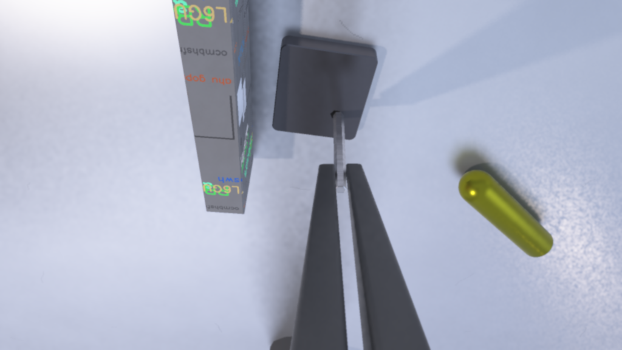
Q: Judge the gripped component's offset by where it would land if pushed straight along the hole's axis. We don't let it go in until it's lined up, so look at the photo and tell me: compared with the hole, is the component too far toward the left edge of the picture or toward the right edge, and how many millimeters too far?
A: Toward the right edge, 1.2 mm
